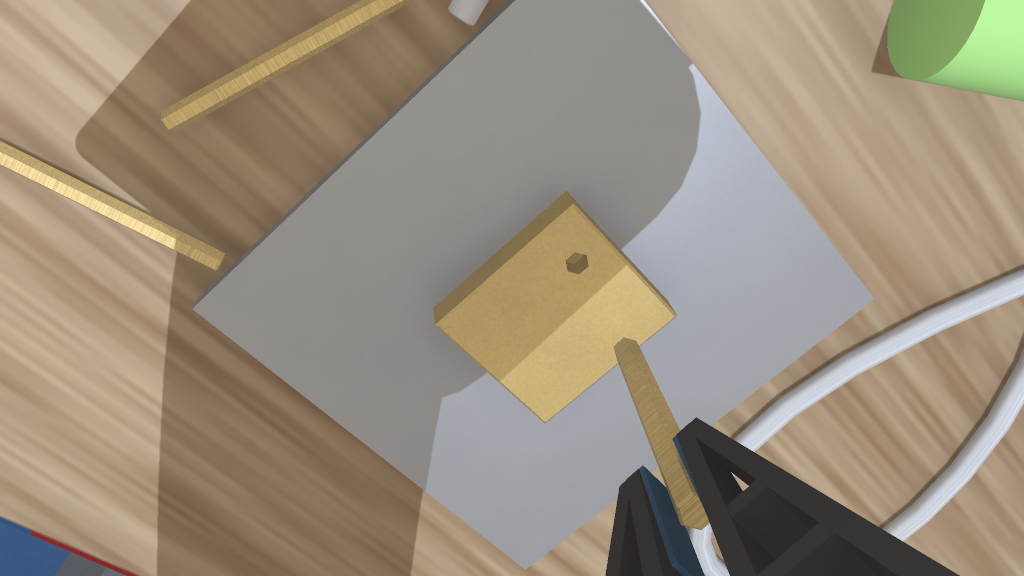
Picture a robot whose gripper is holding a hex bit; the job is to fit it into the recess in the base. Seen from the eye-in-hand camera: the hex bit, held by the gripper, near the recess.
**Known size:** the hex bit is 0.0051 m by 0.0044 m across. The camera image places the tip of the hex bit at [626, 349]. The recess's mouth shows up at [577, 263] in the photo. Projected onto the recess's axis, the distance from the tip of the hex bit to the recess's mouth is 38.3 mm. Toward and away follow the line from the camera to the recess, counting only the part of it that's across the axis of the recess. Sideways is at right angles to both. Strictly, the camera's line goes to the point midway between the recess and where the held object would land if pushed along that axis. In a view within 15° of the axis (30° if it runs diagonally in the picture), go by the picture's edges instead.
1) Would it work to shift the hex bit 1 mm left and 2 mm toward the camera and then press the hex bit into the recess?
Not yet. Tilt the hex bit's tail end 13.7 degrees away from the camera, pivoting on its tip. Roll it 2.7 degrees clockwise, as seen from its tail end. Then make that move, and slide it straight in.

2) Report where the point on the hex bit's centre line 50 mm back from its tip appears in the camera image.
[676, 464]

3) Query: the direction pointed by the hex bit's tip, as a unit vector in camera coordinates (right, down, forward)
[0.00, -0.23, 0.97]

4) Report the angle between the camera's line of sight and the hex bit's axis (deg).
19.1 degrees

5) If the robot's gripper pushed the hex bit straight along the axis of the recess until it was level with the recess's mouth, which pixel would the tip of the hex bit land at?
[584, 268]

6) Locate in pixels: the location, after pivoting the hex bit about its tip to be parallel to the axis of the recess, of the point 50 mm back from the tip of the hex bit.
[717, 528]
